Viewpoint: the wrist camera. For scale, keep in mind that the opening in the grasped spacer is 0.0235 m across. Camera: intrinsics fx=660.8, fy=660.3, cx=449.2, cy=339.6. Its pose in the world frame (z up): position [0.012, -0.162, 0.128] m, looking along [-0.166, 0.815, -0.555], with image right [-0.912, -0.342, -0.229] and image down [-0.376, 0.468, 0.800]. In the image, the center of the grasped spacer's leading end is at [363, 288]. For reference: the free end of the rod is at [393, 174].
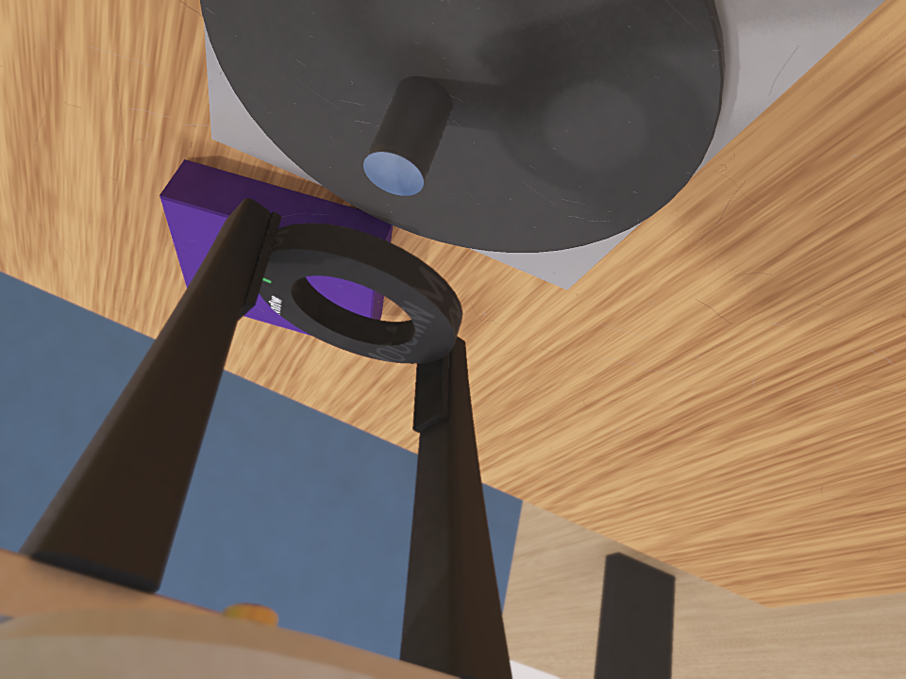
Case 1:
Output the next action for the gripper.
It's lined up and straight, so slide it straight on.

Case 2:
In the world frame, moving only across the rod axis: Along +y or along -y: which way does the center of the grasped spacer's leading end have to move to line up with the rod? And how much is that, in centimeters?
-y, 0.12 cm

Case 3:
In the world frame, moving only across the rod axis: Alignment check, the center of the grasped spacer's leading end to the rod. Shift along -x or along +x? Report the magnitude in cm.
+x, 0.28 cm

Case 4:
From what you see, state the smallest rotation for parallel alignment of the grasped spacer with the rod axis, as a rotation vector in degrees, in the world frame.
[0, 0, 0]

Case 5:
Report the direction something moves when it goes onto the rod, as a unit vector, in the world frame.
[0.00, -0.16, -0.99]

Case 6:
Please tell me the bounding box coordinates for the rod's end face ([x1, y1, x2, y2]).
[363, 152, 423, 195]

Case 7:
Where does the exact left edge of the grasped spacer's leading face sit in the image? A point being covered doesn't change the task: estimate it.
[263, 247]

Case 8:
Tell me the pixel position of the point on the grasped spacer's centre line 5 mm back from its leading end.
[354, 311]

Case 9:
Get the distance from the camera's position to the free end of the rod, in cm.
13.4 cm

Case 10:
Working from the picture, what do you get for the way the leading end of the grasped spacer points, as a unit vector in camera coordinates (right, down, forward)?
[0.28, -0.86, 0.42]

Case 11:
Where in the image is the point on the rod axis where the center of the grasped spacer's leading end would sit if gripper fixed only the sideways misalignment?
[350, 279]

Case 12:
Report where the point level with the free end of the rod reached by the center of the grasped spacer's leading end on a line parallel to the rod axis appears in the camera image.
[404, 183]

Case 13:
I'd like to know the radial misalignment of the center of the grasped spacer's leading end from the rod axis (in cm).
0.30 cm
